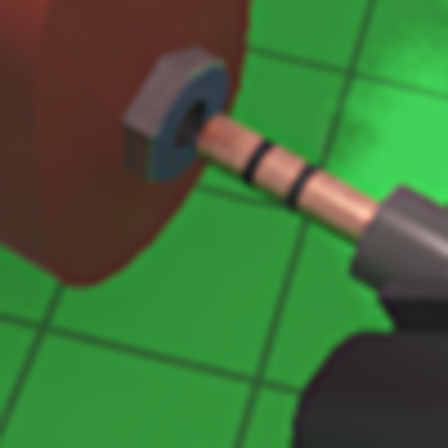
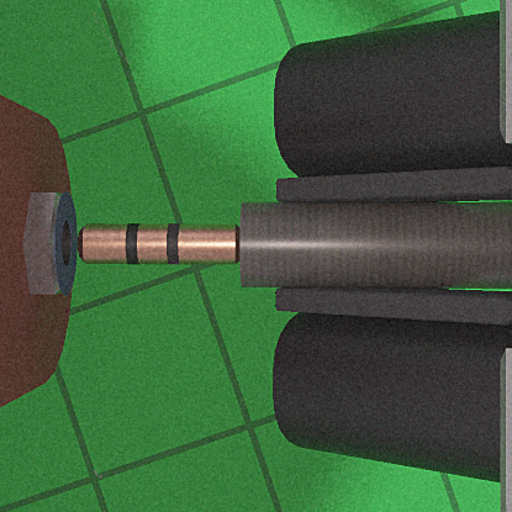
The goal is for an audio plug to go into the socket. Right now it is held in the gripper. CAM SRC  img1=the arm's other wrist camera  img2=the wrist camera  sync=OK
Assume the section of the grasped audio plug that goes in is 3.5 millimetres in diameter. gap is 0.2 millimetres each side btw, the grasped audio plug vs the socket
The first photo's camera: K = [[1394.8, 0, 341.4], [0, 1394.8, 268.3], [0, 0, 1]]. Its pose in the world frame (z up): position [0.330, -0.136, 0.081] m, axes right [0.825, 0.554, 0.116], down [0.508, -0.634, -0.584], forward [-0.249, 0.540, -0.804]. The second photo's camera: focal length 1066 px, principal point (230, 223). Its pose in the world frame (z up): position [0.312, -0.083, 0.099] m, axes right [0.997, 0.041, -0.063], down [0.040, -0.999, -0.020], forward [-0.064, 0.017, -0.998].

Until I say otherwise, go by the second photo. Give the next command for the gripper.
It's lined up and straight, so guide it straight in.
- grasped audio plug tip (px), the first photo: (204, 133)
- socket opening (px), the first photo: (190, 124)
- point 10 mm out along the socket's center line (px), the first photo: (311, 192)
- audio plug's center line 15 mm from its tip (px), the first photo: (390, 237)
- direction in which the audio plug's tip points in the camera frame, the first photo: [-0.84, -0.48, 0.23]
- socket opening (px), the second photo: (66, 243)
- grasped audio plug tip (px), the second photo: (80, 243)
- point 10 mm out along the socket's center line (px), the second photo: (181, 243)
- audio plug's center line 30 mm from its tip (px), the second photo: (430, 245)
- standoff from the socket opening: 1 mm
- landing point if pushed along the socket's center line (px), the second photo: (66, 243)
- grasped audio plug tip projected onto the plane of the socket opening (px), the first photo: (189, 125)
